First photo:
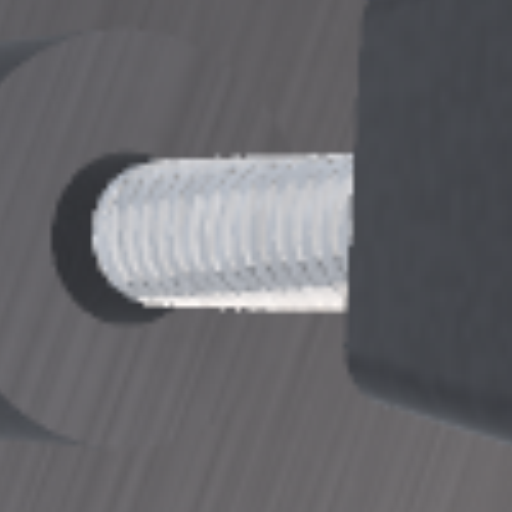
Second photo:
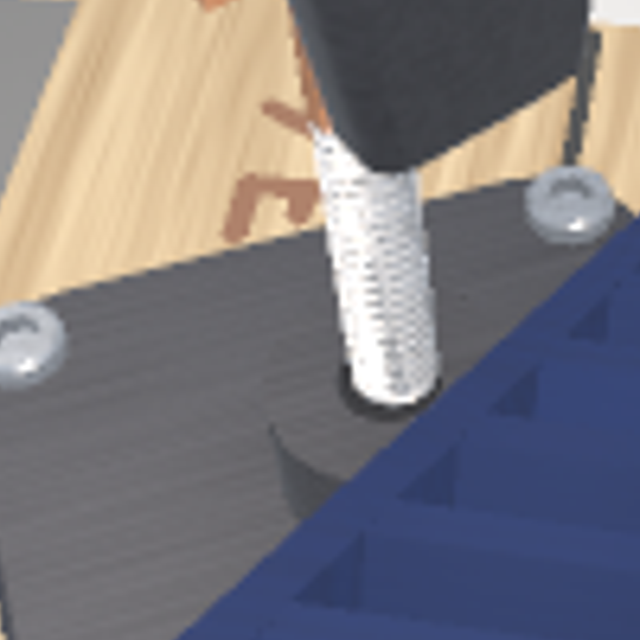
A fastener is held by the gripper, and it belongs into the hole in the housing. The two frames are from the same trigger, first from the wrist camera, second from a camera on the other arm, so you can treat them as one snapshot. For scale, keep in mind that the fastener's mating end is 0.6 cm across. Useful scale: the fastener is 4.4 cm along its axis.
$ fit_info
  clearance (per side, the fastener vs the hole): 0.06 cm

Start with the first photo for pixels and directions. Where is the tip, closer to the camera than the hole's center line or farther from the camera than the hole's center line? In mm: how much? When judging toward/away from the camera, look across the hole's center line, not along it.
1 mm farther

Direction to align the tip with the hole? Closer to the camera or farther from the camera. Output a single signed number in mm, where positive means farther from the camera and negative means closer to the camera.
-1

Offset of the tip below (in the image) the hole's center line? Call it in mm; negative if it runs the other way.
0

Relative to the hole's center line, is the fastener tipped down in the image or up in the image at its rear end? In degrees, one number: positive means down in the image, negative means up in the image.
0.4
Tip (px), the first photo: (152, 232)
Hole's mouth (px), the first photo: (128, 238)
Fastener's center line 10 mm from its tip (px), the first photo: (279, 232)
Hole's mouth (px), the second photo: (389, 379)
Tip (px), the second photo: (395, 372)
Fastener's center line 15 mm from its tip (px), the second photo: (376, 230)
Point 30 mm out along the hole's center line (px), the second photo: (347, 67)
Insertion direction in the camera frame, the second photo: [-0.02, 0.58, 0.81]
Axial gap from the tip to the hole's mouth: 1 mm
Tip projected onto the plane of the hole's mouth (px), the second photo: (396, 381)
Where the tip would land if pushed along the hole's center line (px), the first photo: (139, 233)
